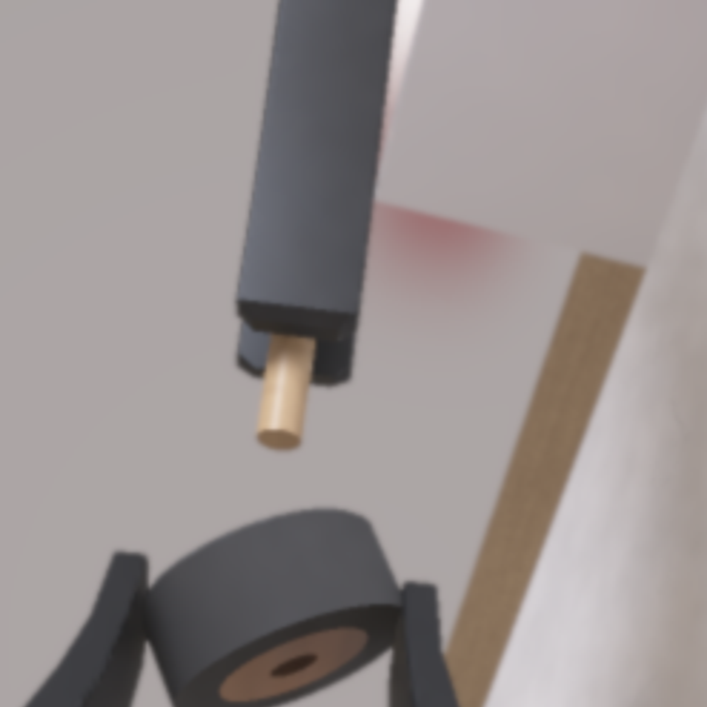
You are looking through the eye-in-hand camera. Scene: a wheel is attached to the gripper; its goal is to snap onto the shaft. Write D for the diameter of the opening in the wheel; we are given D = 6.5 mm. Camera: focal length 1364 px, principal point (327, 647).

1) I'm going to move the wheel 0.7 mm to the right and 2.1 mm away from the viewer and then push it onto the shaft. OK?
Not yet. Swing the wheel's tail end 28° to the left, pivoting on its leading end. Then make that move, and push it straight on.
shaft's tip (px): (278, 440)
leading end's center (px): (255, 570)
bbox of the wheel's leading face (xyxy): [136, 504, 370, 629]
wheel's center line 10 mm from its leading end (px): (283, 638)
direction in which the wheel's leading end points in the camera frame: [-0.37, -0.88, 0.29]
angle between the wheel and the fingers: 47°
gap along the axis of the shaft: 20.3 mm
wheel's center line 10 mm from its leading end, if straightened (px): (245, 643)
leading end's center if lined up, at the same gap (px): (259, 577)
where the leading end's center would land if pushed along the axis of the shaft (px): (274, 432)
